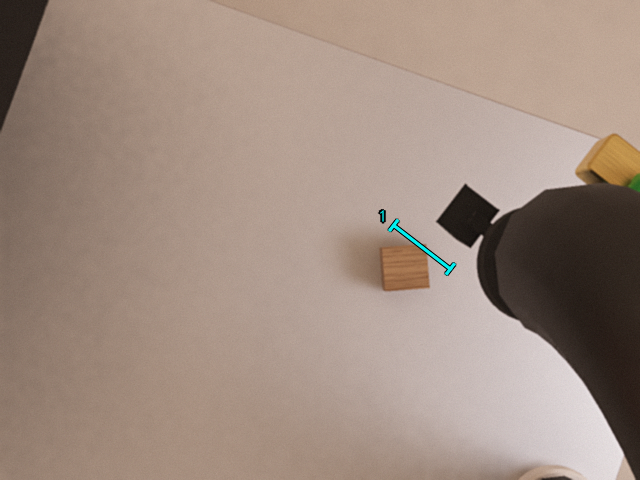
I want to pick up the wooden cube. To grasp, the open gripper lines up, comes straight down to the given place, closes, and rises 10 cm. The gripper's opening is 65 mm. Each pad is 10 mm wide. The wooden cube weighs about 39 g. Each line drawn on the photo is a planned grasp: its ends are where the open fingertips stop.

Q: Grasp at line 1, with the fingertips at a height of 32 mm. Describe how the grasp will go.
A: It slips out as the fingers close.
